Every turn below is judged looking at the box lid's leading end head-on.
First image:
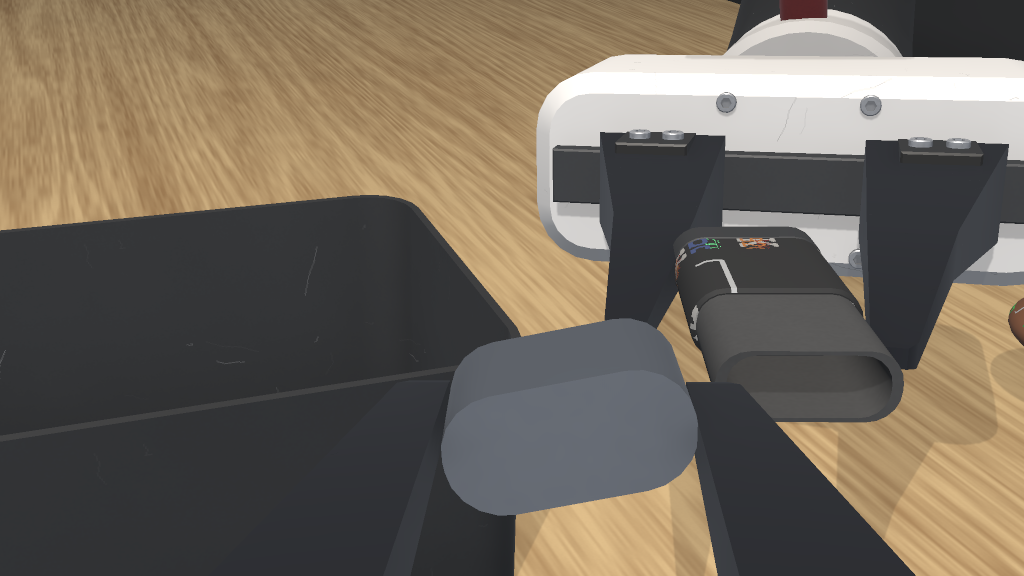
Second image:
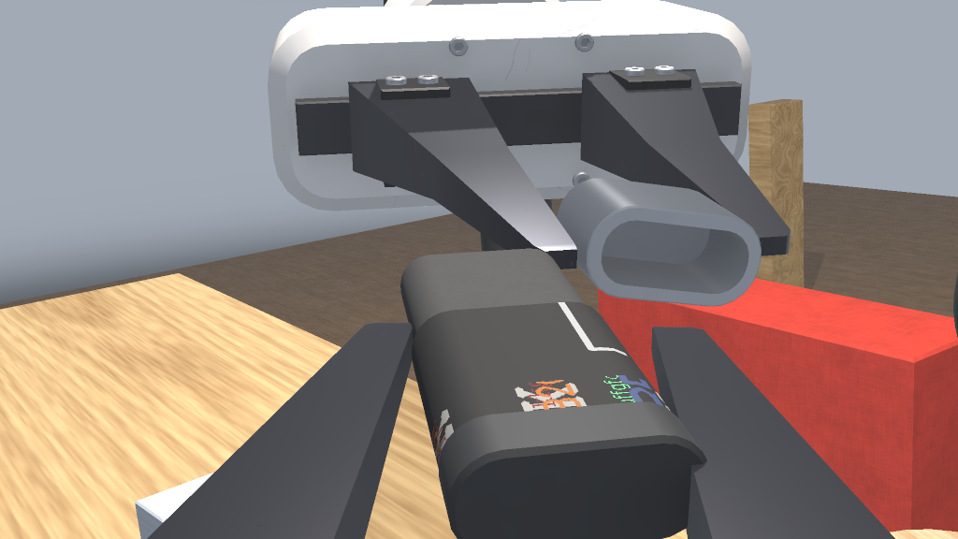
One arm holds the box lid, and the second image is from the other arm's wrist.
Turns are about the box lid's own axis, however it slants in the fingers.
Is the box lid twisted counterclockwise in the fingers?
no
